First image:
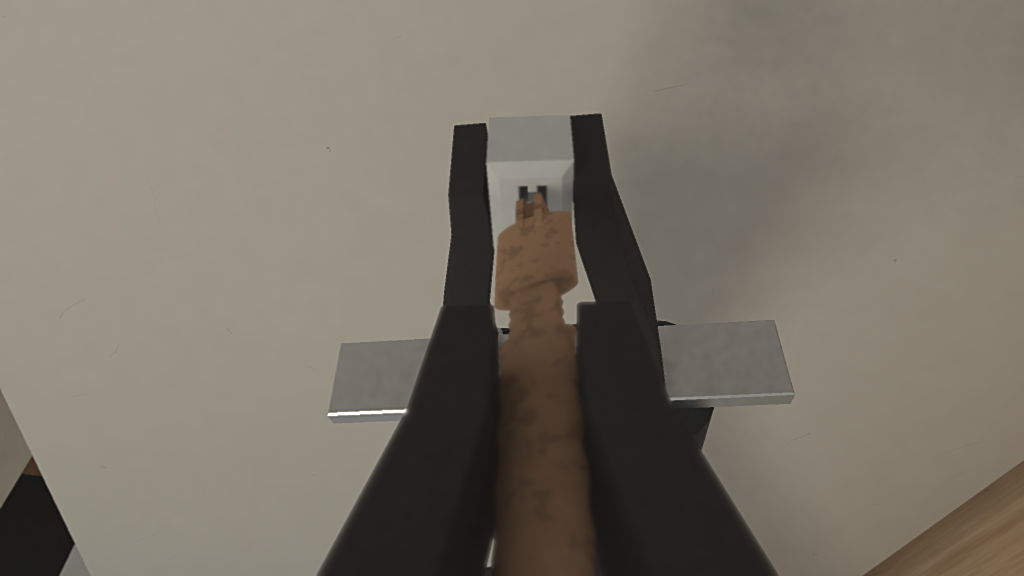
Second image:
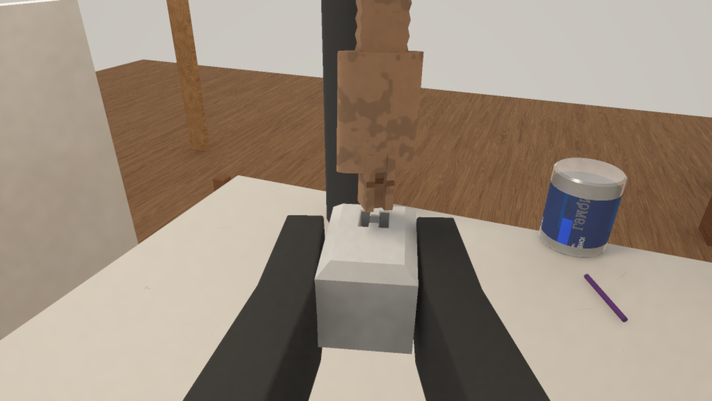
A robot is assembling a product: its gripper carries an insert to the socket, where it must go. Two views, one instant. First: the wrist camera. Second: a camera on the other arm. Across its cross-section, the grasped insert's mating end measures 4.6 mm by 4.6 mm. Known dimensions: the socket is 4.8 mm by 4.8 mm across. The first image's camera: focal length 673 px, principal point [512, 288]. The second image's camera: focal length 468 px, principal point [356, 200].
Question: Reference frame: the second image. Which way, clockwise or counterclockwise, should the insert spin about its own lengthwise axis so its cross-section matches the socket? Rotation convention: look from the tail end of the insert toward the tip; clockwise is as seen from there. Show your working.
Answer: Across its tip, its midline runs from [361, 207] to [388, 204]
Matched to the socket, that would run from [361, 205] to [388, 206]
So it's rolled about 21° counterclockwise
Answer: Clockwise
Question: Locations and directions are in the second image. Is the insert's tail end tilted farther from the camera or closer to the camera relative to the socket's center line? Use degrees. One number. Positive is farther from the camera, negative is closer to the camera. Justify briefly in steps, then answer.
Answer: If it were straight, the insert would be seen about 59° from end-on
It's seen about 67° from end-on
Its tail end leans 67 - 59 = 8° farther from the camera, so its tip points closer to the camera
Answer: +8
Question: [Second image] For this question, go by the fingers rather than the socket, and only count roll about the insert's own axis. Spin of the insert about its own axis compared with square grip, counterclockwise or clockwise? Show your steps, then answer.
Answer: Across its tip, its midline runs from [361, 207] to [388, 204]
Square in the fingers, that would run from [361, 205] to [388, 206]
So it's rolled about 21° counterclockwise
Answer: Counterclockwise
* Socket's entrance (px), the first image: [532, 197]
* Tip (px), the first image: [533, 206]
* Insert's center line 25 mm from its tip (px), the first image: [535, 297]
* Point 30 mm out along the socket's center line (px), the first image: [535, 328]
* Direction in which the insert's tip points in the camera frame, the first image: [0.01, -0.62, 0.79]
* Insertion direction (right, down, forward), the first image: [0.01, -0.72, 0.69]
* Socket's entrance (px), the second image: [374, 218]
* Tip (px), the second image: [374, 206]
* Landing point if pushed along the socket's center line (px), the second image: [374, 218]
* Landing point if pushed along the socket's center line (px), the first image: [533, 197]
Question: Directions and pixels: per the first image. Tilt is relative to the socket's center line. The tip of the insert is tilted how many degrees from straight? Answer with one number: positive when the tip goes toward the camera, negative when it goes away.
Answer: -8°
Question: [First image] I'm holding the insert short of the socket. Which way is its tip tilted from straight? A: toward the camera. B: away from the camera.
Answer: B
